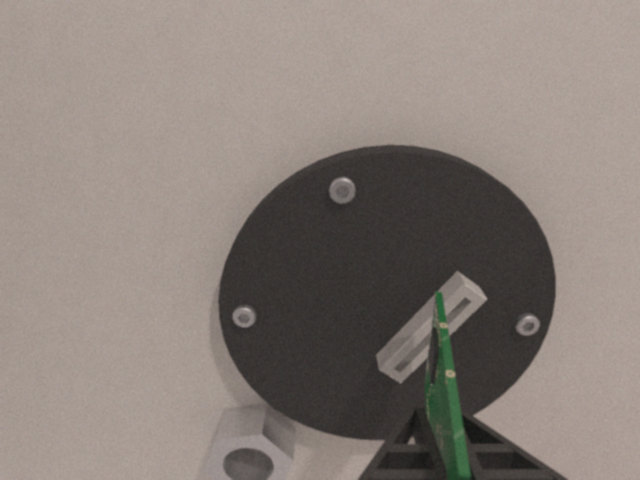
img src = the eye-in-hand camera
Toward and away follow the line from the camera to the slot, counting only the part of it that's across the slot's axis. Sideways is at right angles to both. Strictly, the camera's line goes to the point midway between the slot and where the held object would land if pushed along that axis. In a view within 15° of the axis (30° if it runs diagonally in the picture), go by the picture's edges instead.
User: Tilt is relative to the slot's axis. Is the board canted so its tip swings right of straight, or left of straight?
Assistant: Right
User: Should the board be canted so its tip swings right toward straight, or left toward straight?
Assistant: Left
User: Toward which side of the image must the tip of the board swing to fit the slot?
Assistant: Left
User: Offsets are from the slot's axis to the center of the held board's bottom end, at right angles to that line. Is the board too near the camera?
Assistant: Yes
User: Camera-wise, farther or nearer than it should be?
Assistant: Nearer
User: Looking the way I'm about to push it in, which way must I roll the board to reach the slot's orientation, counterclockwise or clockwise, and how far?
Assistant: Clockwise, 36°.
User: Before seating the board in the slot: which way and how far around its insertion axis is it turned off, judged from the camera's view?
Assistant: counterclockwise 36°
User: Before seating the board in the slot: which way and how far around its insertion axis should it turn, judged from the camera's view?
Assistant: clockwise 36°
